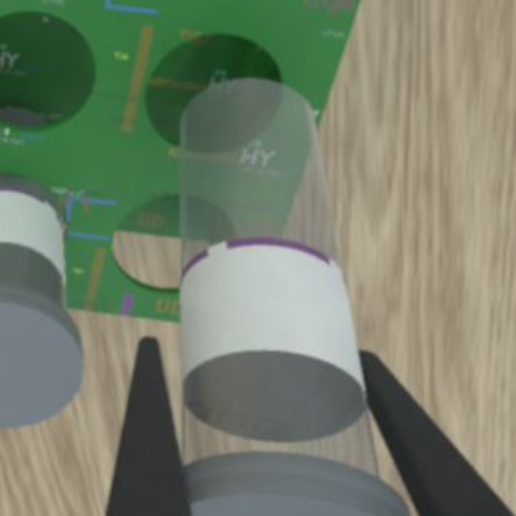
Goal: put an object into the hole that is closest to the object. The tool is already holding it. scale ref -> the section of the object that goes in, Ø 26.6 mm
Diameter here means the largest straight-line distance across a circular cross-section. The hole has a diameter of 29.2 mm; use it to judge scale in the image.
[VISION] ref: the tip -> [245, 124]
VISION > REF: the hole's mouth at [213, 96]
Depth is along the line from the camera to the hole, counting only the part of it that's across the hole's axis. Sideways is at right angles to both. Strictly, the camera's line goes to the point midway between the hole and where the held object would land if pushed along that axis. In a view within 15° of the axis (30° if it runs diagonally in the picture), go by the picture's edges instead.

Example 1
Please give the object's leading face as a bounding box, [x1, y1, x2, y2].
[186, 80, 307, 163]

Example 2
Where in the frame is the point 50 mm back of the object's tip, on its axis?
[264, 331]

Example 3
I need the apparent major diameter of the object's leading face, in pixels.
121 px

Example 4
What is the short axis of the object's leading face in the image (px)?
83 px

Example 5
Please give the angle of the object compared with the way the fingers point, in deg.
17°

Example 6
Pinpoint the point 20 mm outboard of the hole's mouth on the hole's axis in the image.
[233, 141]

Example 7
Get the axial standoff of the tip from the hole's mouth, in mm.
8.2 mm

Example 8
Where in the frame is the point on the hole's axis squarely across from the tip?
[221, 113]

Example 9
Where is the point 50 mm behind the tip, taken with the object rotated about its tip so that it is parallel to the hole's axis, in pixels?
[320, 278]

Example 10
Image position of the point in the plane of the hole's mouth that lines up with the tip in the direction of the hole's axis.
[236, 106]

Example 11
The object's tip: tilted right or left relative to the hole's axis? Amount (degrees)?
right, 13°

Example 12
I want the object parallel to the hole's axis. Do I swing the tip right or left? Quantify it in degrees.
left, 13°

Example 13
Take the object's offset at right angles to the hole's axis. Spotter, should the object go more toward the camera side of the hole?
Yes

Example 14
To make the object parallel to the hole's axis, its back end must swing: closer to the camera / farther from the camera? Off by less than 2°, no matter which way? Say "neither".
closer

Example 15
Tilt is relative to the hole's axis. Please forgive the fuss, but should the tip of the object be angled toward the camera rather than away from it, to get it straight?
No

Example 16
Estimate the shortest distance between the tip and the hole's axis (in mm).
5.8 mm
